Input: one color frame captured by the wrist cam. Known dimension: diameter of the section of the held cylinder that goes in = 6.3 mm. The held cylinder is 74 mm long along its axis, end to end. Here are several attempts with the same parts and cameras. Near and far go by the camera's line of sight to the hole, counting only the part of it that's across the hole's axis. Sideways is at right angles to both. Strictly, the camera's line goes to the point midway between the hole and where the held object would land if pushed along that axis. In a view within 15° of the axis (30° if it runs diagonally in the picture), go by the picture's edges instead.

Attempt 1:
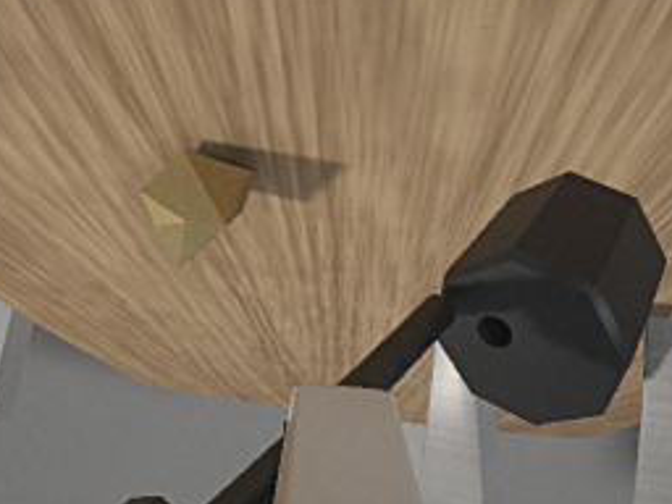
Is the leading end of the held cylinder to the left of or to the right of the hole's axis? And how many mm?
10 mm left
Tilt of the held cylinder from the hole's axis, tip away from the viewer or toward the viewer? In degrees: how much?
1° away
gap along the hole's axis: 3 mm

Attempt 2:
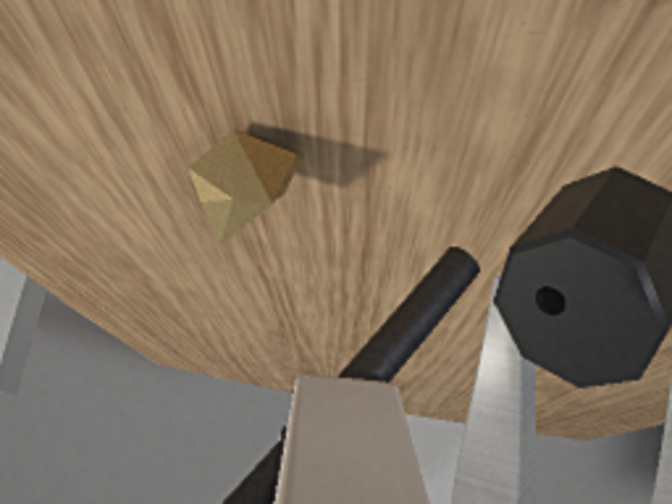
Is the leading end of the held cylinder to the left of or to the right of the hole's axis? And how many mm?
16 mm left
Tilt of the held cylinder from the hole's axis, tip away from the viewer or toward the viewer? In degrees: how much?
21° toward
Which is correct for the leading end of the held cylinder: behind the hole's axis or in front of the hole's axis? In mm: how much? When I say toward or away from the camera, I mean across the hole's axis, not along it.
15 mm in front
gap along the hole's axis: 25 mm

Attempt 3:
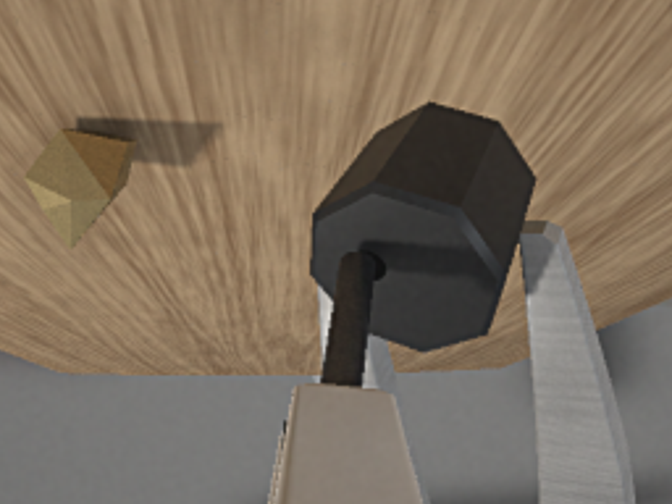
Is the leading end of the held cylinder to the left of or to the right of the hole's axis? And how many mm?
2 mm left
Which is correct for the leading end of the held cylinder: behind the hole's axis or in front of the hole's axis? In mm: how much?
2 mm in front
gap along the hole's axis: 3 mm

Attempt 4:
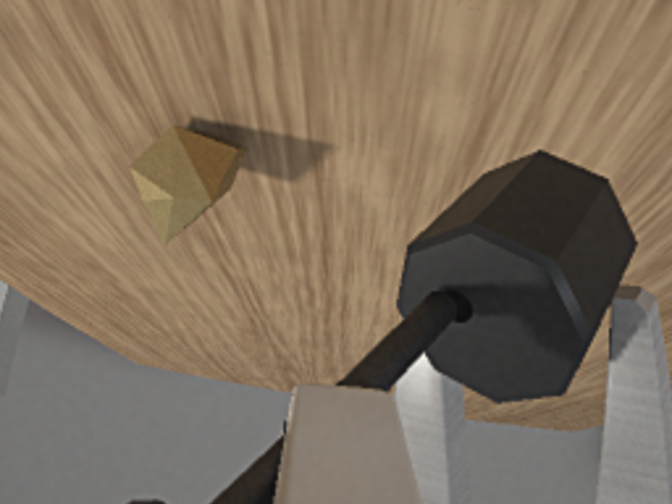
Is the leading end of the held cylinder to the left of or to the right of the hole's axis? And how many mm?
2 mm left
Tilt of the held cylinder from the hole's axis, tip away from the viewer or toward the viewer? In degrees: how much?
0°
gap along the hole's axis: 2 mm

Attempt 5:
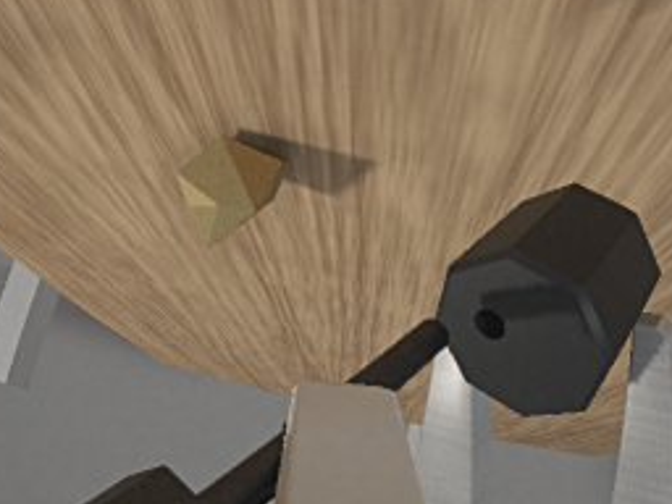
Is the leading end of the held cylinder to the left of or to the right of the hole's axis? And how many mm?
6 mm left
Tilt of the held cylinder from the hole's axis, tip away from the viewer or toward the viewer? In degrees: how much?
10° away
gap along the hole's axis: 11 mm

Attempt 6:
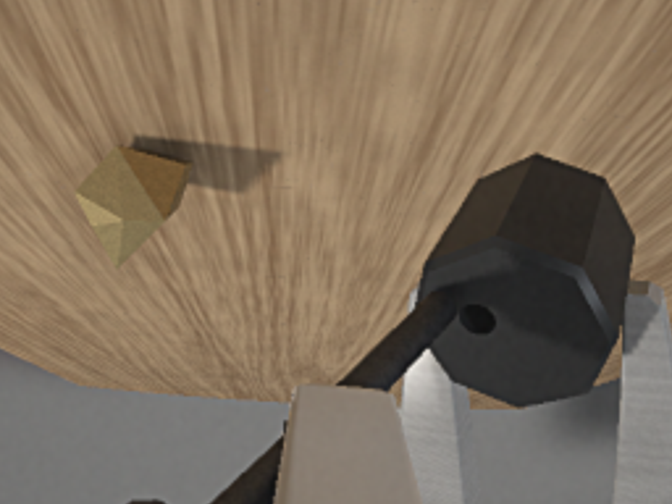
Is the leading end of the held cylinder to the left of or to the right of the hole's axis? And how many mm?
7 mm left
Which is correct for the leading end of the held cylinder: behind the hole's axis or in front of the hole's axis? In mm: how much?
0 mm
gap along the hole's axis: 2 mm

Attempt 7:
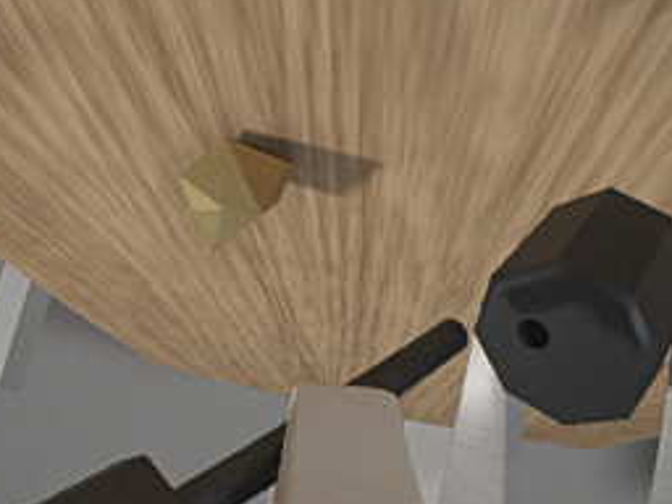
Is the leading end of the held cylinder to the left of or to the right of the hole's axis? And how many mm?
11 mm left
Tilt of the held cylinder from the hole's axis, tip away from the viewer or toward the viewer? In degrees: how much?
5° away
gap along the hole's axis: 12 mm

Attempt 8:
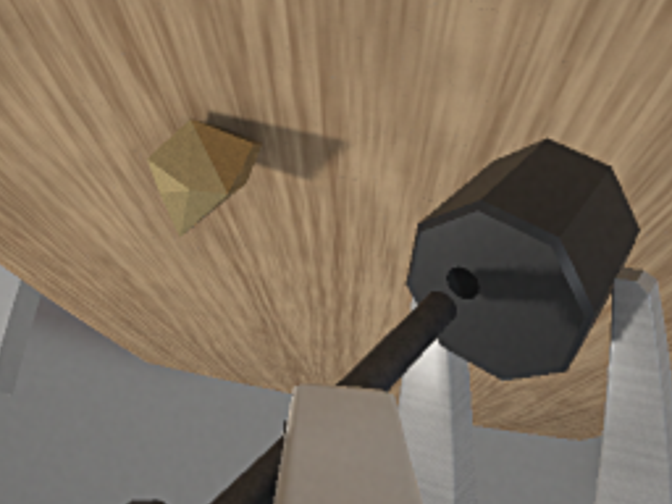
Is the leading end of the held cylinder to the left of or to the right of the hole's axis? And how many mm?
0 mm
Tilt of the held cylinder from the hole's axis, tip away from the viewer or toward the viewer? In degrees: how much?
0°
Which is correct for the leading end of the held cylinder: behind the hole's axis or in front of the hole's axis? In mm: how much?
0 mm
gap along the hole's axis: 8 mm
